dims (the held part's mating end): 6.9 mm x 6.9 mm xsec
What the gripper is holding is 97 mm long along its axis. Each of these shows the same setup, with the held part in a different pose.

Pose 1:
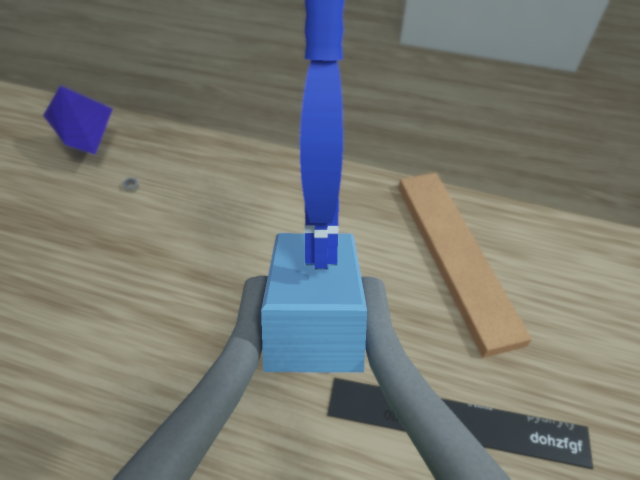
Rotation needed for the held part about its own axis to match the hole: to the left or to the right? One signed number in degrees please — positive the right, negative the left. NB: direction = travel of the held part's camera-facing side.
2
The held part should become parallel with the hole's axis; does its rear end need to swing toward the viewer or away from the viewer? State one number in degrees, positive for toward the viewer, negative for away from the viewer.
-3
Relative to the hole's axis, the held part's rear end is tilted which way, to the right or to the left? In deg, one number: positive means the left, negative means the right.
0
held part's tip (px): (321, 261)
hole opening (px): (320, 262)

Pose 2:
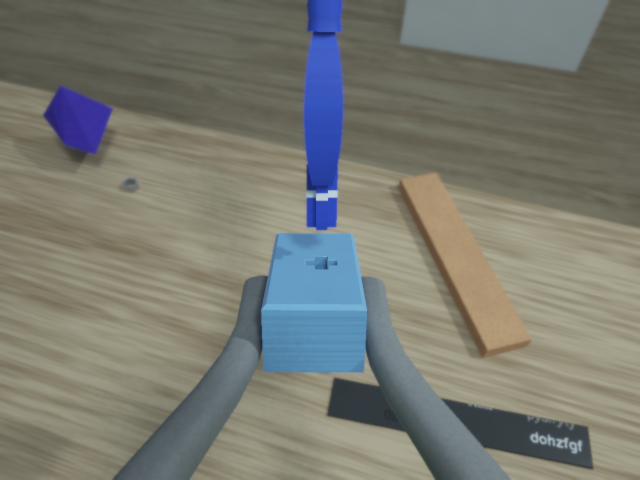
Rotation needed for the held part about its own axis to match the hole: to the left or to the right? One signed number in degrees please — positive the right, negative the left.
0
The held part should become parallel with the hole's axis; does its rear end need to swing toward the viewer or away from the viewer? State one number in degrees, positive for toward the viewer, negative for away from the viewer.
0
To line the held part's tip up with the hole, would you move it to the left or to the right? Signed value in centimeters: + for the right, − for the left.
0.00
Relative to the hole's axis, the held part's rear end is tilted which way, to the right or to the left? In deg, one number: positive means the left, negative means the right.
0
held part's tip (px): (321, 225)
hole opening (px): (320, 262)

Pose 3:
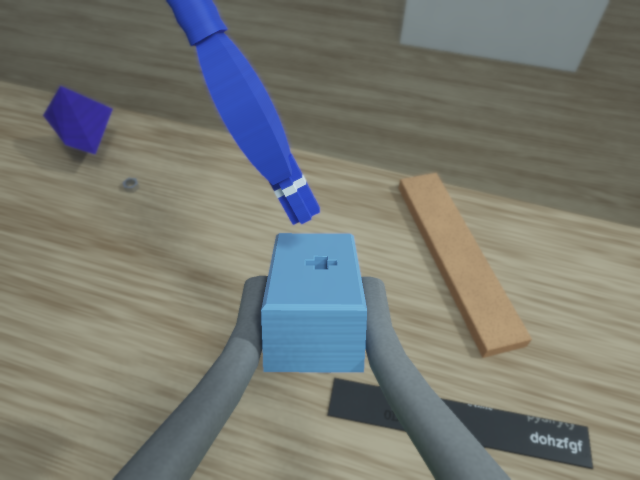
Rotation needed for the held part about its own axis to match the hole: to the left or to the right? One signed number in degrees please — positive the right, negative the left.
0
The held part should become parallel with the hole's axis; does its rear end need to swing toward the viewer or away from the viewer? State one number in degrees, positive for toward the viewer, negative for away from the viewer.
-1
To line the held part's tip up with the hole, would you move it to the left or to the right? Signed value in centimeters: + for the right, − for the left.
0.33
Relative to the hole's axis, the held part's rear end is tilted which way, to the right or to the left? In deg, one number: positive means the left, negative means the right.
27
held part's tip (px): (306, 217)
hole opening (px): (320, 262)

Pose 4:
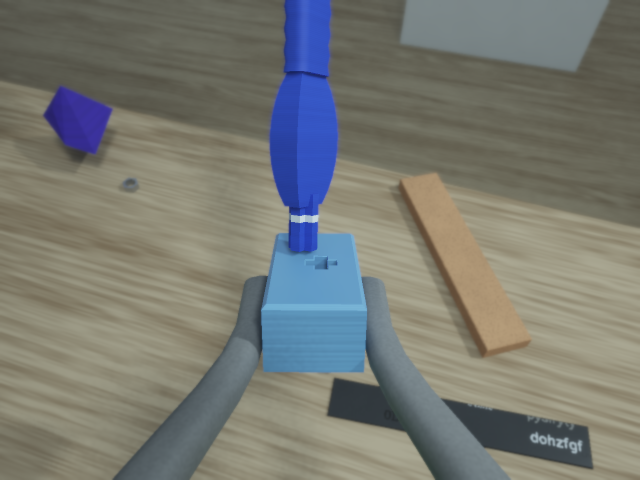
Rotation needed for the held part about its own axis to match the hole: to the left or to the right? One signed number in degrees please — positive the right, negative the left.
32
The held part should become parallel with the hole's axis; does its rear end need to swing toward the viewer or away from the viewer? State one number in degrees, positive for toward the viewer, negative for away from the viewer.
11
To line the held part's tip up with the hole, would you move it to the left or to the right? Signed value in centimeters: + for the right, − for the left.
0.45
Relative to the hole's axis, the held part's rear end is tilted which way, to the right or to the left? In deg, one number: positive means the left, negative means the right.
-1
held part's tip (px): (302, 248)
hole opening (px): (320, 262)

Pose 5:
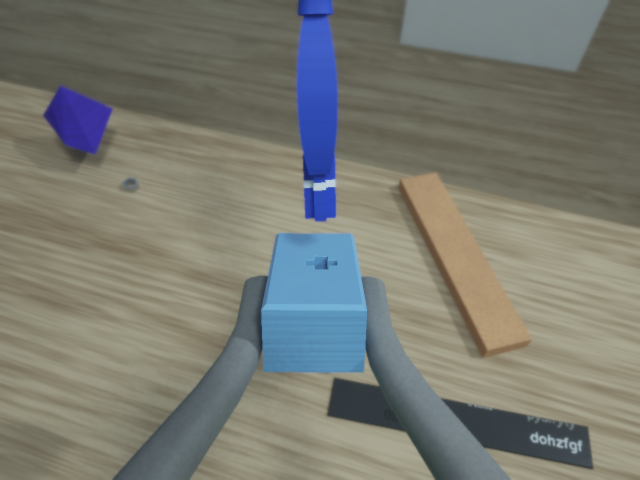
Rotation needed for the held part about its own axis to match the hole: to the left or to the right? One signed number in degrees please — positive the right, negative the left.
0
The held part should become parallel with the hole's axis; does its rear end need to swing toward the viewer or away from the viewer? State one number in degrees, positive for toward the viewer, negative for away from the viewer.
0
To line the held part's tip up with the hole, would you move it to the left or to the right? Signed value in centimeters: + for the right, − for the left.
0.02
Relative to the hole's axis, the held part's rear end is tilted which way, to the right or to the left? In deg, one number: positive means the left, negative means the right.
2
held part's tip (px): (320, 216)
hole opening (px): (320, 262)

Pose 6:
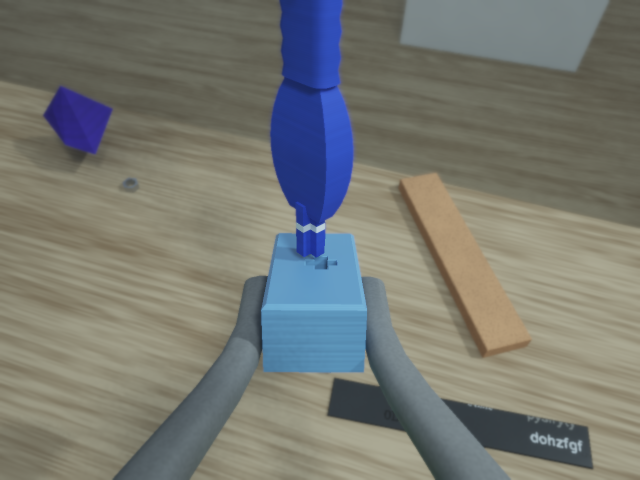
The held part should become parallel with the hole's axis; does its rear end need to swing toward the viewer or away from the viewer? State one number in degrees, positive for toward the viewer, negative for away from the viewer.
-13
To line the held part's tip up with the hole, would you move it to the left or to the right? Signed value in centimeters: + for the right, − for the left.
0.24
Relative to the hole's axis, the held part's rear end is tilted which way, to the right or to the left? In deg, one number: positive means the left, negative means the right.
0
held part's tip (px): (311, 249)
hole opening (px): (320, 262)

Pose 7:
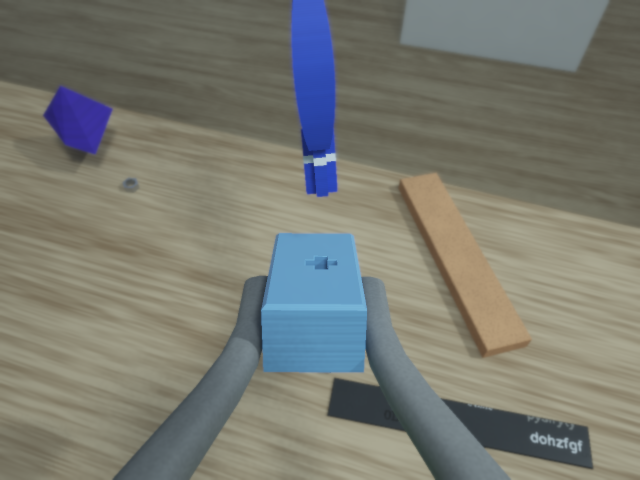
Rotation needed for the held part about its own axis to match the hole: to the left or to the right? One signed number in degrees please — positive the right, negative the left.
-3
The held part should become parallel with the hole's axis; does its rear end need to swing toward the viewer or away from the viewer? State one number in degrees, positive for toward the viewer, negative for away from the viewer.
-5
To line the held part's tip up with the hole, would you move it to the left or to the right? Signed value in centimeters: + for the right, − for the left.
0.00
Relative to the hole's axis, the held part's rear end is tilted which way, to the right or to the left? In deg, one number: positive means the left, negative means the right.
5
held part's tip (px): (321, 191)
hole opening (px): (320, 262)
